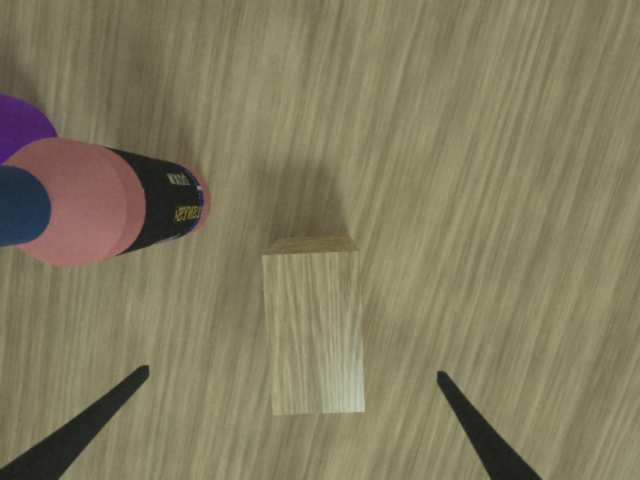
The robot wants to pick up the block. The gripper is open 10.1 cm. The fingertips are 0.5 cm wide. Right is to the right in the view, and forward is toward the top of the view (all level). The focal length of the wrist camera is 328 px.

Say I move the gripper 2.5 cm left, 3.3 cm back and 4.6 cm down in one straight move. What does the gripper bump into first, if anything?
Nothing
